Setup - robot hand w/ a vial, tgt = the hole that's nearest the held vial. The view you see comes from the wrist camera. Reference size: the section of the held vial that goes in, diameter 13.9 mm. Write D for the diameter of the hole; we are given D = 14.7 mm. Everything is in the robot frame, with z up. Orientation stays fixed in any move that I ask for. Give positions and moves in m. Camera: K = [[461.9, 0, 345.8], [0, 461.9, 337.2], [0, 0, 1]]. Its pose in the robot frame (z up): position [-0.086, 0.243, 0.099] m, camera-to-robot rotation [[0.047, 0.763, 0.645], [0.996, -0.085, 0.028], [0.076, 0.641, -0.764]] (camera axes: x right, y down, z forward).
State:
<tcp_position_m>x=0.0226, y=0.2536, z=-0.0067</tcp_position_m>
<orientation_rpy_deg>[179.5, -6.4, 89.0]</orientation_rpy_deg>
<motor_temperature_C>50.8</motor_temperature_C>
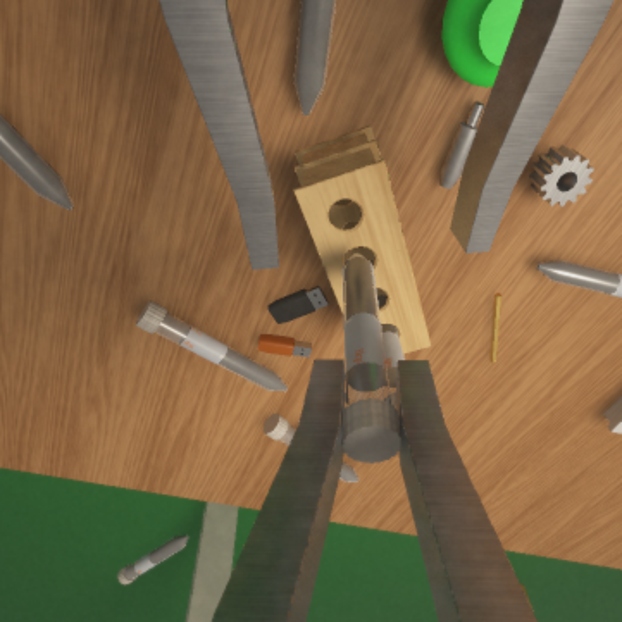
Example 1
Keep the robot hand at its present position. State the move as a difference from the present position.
x=0.0000, y=0.0000, z=0.0000
